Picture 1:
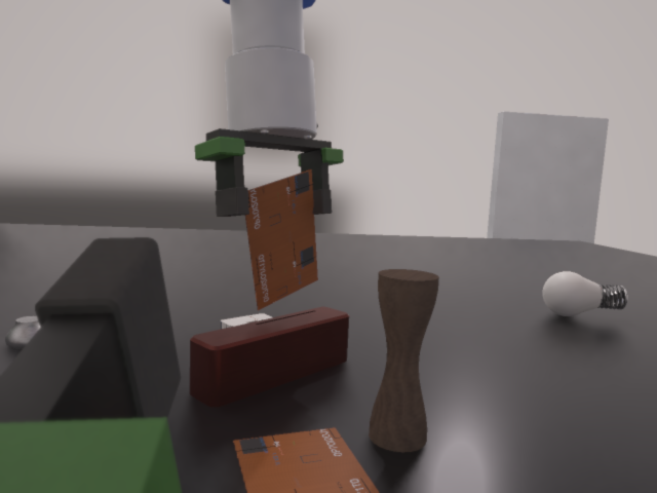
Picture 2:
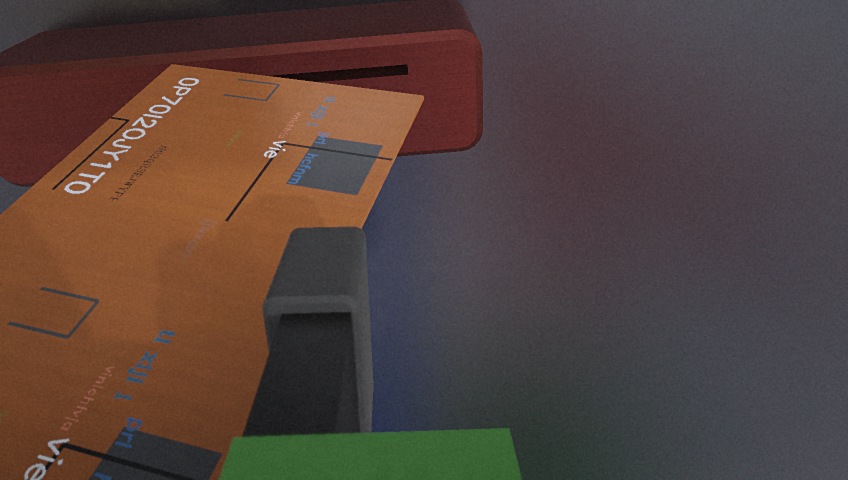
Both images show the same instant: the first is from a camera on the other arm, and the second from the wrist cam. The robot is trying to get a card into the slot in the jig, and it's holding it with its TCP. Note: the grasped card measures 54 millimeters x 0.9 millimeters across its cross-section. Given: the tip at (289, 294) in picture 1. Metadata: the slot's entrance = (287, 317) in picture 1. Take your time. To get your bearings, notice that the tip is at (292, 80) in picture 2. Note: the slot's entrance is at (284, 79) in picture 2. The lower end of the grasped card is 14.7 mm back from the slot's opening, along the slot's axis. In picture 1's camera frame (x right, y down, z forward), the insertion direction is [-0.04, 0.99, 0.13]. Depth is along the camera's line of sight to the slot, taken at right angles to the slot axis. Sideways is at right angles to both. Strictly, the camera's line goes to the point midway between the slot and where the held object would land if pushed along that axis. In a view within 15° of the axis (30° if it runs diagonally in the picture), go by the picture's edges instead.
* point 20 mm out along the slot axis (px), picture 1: (288, 289)
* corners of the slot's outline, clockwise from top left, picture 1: (254, 324), (314, 310), (316, 311), (257, 324)
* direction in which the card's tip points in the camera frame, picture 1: [0.04, 0.88, 0.47]
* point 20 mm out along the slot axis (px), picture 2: (268, 112)
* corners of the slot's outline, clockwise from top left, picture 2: (160, 84), (407, 64), (408, 74), (164, 94)
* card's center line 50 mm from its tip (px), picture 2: (145, 261)
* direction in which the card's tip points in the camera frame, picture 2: [0.26, -0.69, 0.67]
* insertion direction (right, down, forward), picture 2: [-0.04, -0.56, 0.83]
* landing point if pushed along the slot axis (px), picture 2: (302, 59)
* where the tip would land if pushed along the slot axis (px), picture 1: (288, 314)

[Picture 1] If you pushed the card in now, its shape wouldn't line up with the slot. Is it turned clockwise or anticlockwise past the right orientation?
It's turned clockwise past it.

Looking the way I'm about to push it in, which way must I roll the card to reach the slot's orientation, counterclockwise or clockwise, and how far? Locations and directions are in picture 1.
Counterclockwise, 4°.

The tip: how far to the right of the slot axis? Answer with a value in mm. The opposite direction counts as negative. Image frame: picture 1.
1

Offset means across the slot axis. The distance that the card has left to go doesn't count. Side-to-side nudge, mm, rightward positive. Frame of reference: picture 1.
-1 mm

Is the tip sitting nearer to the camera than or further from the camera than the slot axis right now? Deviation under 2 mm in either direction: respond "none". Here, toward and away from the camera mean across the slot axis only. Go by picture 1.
further

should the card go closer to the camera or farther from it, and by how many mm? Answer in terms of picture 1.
closer to the camera, 6 mm

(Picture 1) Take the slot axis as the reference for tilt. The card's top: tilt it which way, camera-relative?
Away from the camera.

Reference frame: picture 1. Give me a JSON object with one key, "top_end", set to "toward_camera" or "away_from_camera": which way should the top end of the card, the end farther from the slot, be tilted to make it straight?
{"top_end": "away_from_camera"}

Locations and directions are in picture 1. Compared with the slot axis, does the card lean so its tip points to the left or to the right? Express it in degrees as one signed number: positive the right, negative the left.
6
